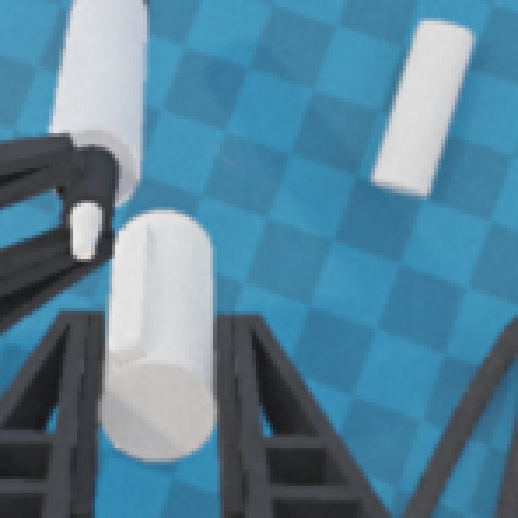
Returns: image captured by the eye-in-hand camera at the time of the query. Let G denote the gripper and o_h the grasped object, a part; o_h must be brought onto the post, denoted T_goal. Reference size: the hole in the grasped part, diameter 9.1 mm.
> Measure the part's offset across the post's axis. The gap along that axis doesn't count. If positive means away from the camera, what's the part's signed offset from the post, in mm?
-5.3 mm
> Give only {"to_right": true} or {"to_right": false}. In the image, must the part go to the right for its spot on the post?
{"to_right": false}
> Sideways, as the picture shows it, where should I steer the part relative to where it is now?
Further left
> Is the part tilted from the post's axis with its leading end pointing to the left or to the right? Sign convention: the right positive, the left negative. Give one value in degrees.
0.8
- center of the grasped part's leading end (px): [163, 253]
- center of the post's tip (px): [83, 251]
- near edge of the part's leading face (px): [166, 210]
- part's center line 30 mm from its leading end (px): [158, 382]
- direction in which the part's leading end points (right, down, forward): [0.05, -0.43, 0.90]
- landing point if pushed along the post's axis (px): [163, 219]
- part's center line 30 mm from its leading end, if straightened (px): [162, 386]
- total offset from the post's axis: 0.0115 m
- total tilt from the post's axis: 1.1 degrees
